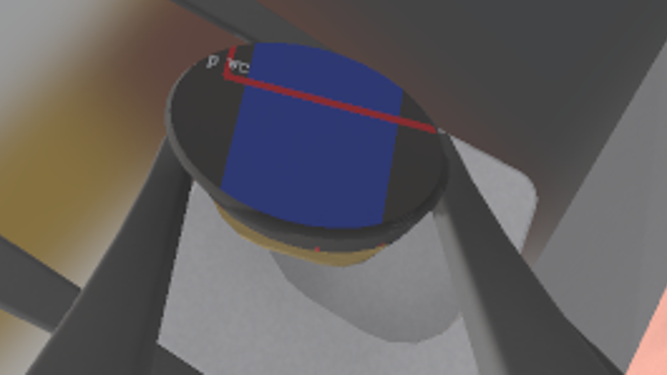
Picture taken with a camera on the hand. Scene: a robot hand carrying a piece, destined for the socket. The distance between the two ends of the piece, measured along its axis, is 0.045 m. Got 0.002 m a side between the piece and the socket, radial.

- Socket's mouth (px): (370, 228)
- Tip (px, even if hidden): (307, 181)
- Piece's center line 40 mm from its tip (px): (303, 137)
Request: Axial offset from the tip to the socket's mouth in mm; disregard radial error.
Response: Unclear when looking along the axis: roughly 0 to 5 mm. A side view would settle it.
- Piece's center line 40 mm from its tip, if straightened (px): (304, 121)
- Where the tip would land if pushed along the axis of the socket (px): (307, 184)
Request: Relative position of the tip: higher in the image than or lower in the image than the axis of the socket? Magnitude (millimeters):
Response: Higher, 6 mm
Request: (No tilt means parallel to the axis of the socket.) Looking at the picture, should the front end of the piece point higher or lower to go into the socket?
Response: lower
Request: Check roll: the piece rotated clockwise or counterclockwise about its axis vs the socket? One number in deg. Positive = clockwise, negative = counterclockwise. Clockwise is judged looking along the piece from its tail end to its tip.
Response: -14
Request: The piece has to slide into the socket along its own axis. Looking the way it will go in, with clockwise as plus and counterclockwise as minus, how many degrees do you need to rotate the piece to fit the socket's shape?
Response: +14°
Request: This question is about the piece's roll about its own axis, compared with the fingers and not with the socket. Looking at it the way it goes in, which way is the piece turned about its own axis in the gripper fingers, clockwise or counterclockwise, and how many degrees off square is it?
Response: 15° clockwise
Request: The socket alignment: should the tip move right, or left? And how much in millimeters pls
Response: Right, 9 mm
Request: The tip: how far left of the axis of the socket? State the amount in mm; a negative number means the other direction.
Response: 9
